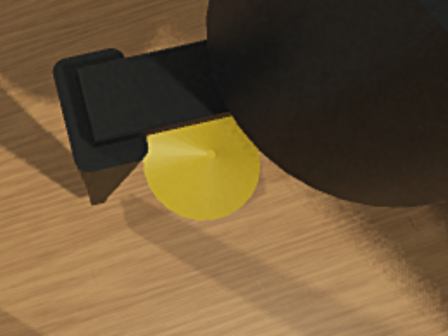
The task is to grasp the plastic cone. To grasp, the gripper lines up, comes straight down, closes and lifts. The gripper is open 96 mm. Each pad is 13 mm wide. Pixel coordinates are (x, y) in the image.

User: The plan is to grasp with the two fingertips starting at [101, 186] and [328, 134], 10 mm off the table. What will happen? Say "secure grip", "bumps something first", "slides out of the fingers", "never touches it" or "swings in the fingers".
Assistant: slides out of the fingers
